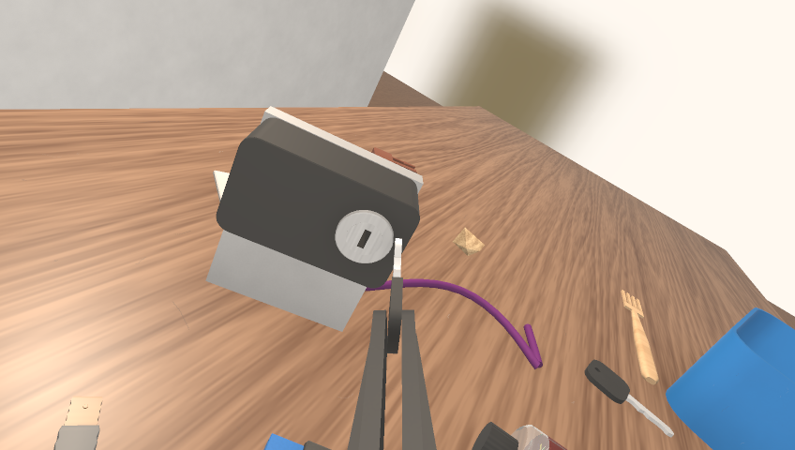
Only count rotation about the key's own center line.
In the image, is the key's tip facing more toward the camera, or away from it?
away
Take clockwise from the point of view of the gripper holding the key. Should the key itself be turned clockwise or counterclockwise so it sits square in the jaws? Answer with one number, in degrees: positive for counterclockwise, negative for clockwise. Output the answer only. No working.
4.9
